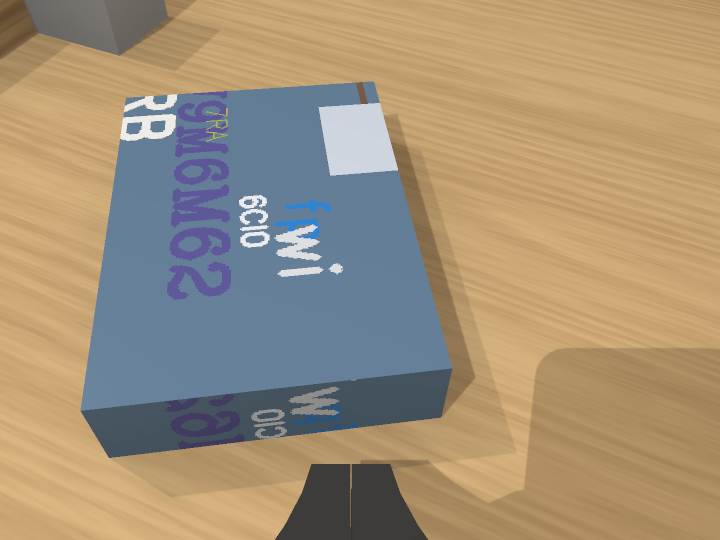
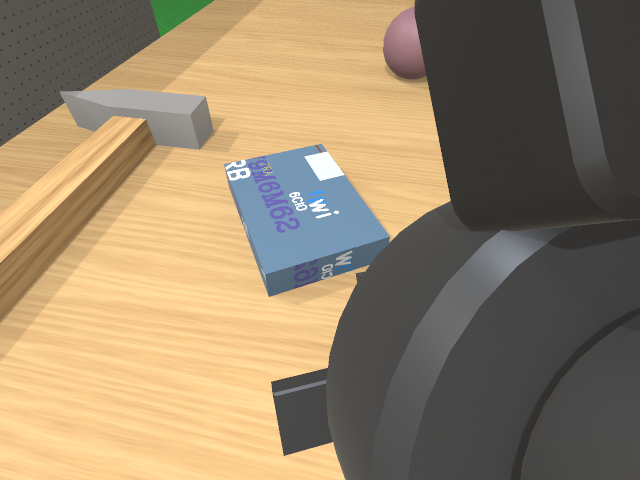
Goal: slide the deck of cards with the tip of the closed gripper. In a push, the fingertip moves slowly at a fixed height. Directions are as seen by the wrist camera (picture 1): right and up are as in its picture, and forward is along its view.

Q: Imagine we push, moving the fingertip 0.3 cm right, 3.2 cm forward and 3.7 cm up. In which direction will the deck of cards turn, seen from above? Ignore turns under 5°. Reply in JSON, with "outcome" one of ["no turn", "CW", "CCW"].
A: {"outcome": "CCW"}
